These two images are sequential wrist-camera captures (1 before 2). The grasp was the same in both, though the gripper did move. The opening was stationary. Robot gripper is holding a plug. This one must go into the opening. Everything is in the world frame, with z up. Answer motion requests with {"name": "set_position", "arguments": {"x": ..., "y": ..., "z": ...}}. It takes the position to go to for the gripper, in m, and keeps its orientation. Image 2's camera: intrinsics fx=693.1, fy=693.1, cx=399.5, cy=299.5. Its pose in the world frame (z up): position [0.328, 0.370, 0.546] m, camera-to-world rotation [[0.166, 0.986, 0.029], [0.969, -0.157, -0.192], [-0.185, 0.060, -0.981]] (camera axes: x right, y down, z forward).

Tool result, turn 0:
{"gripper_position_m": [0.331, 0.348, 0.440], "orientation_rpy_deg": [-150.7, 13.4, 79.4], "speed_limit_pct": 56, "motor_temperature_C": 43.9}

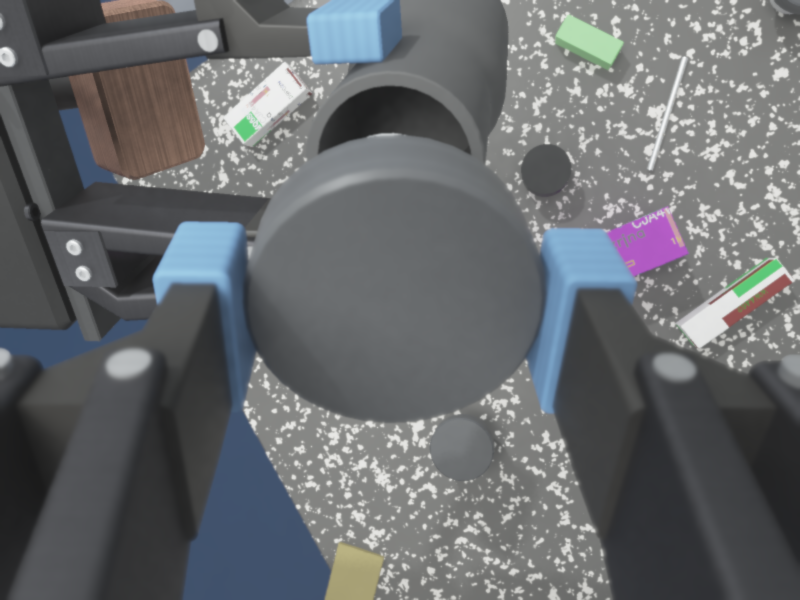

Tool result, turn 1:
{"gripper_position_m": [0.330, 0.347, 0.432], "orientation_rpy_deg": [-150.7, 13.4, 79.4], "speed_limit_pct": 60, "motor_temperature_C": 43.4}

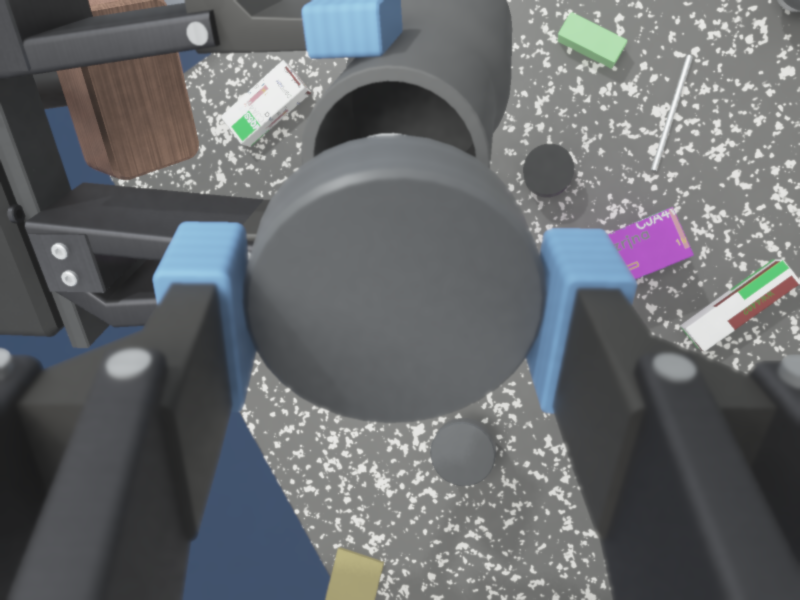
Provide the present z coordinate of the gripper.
0.432

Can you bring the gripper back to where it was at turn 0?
{"name": "set_position", "arguments": {"x": 0.331, "y": 0.348, "z": 0.440}}
